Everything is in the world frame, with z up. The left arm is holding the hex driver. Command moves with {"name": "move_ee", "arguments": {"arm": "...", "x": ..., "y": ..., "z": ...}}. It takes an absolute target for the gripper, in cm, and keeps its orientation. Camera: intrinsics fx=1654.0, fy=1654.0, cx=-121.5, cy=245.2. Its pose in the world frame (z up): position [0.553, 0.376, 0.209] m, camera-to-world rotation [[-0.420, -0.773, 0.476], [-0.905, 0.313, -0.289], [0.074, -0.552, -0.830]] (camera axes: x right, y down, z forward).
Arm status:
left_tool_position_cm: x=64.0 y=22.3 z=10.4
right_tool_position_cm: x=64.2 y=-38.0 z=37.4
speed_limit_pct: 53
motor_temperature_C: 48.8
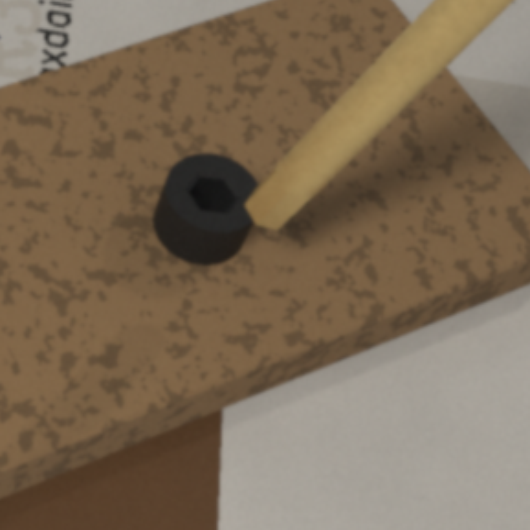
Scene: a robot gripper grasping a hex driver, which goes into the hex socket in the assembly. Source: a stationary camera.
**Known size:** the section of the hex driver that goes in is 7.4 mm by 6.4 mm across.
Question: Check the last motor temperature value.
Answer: 48.8 C
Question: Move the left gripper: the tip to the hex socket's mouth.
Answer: {"name": "move_ee", "arguments": {"arm": "left", "x": 65.1, "y": 22.3, "z": 9.5}}
